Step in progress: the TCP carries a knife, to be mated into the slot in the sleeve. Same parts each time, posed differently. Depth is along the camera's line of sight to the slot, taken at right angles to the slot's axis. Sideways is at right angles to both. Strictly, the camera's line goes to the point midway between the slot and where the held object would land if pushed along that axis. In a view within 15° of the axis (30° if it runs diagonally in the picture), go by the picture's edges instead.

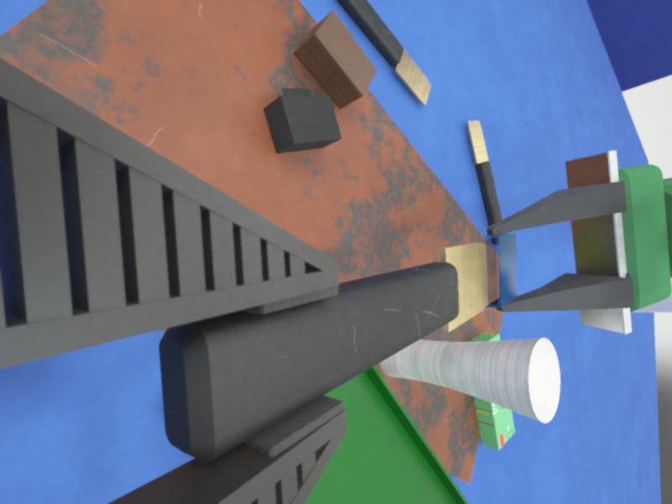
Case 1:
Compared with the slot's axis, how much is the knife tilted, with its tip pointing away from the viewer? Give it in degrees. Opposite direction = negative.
0

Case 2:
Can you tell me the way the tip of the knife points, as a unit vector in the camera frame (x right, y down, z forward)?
[0.62, -0.07, 0.78]

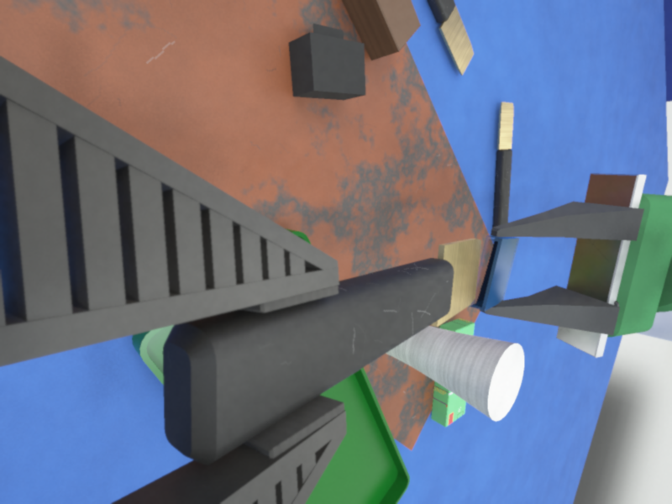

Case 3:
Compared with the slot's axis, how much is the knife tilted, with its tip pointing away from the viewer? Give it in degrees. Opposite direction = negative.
1

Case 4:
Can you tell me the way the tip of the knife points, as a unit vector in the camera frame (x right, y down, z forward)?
[0.60, -0.09, 0.80]

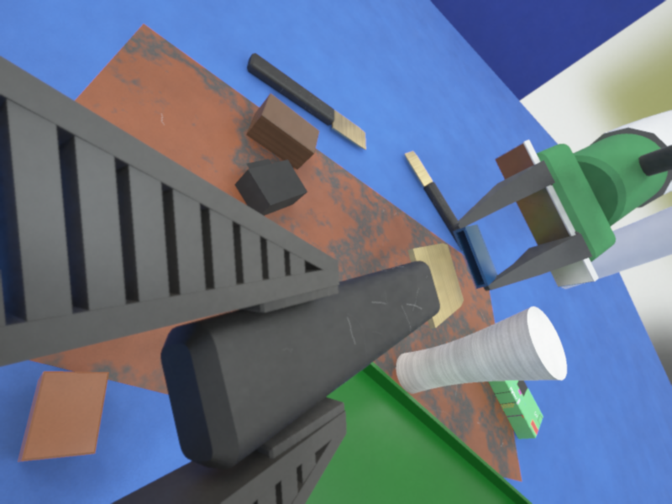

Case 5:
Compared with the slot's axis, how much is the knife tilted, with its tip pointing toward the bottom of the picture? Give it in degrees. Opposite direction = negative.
2

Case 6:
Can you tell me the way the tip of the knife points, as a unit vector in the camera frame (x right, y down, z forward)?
[0.53, -0.07, 0.85]
